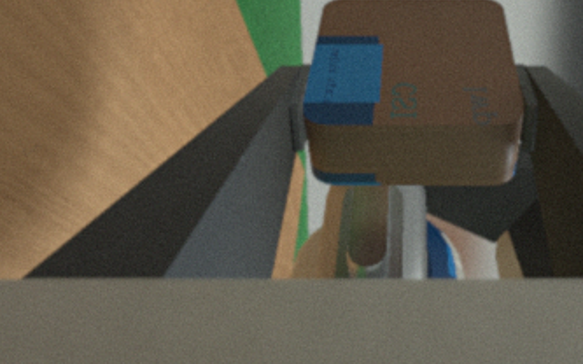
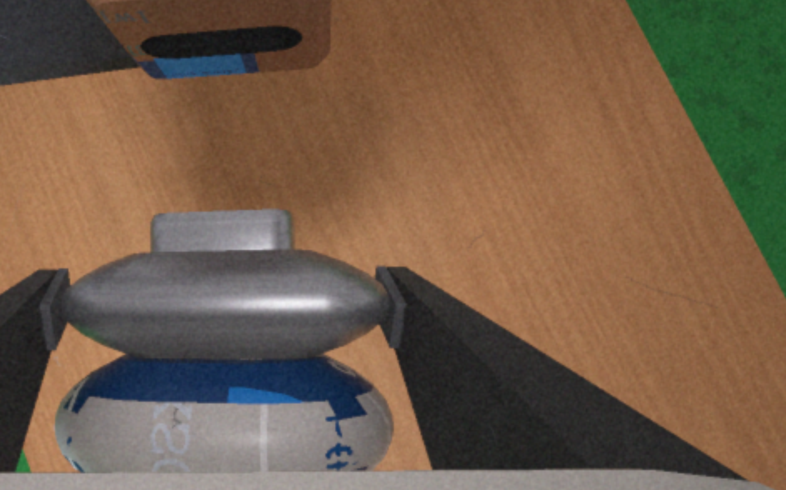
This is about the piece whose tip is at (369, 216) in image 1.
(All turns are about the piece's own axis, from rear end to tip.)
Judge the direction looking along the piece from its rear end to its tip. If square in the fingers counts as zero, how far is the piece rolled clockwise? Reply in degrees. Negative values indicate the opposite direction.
-9.5
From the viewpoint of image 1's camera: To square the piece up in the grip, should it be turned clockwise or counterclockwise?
counterclockwise
